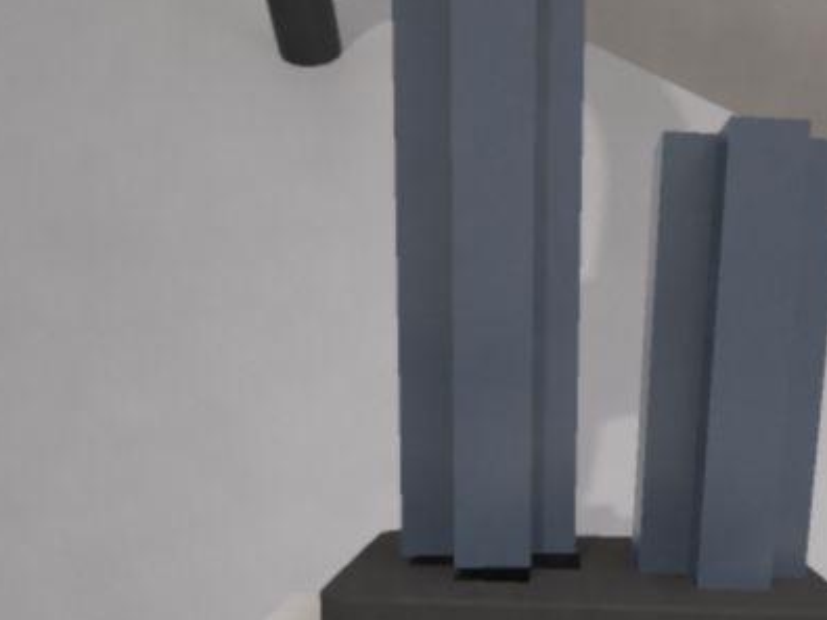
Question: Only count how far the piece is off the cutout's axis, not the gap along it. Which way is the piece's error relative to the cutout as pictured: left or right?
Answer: Left
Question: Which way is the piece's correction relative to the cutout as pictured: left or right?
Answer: Right
